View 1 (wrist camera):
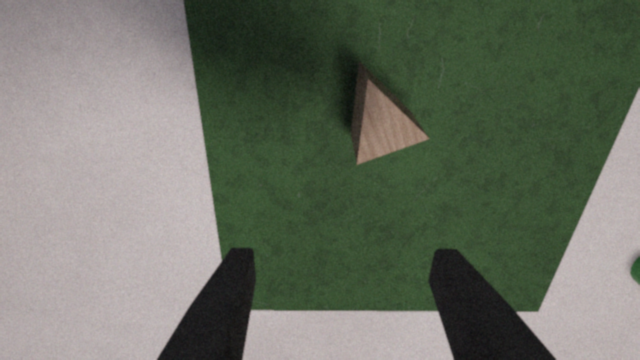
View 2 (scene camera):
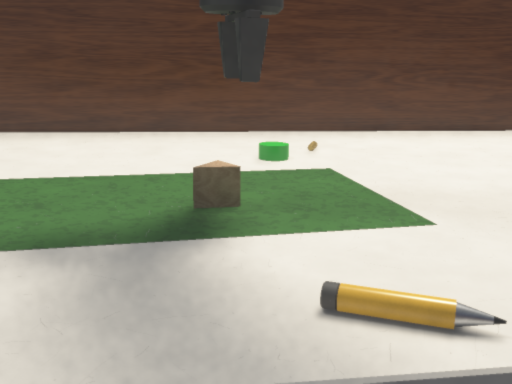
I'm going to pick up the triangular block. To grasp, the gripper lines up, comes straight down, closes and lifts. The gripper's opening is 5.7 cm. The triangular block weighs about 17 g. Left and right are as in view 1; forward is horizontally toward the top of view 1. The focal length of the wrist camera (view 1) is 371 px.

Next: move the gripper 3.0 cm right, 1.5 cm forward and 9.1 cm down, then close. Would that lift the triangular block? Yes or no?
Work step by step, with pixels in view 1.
Open fingertips: [336, 118] and [446, 120]
Their height above the table: 2.5 cm
Way in: clear.
The fingers overlap it by 1.3 cm from their tips.
Width at the pads: 3.3 cm
Once gripped, the pads press on it head-on.
Weight: about 17 g
Center of mass: [379, 115], 0.4 cm horizontally from the middle of where it's gripped
The pads can hold that.
Answer: Yes

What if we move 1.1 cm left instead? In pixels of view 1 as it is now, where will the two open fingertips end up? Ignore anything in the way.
[220, 264] and [397, 265]

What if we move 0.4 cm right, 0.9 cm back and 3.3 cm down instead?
[277, 225] and [415, 226]

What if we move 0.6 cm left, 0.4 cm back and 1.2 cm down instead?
[244, 250] and [403, 251]
